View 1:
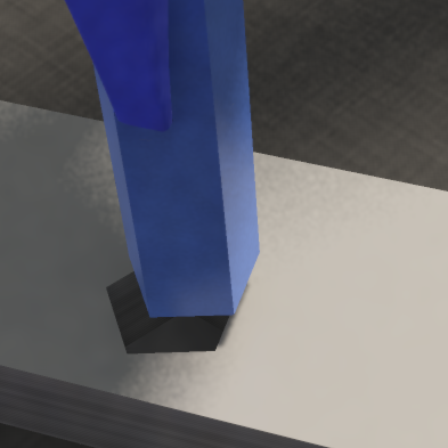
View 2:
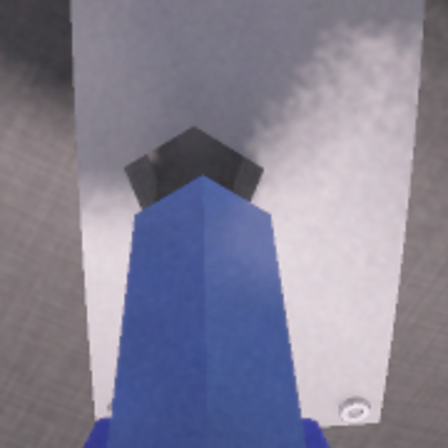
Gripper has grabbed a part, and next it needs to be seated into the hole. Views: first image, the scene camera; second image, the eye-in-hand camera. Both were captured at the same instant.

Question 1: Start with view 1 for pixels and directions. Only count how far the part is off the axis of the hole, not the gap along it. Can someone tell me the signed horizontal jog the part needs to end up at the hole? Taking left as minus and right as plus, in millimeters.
-4 mm
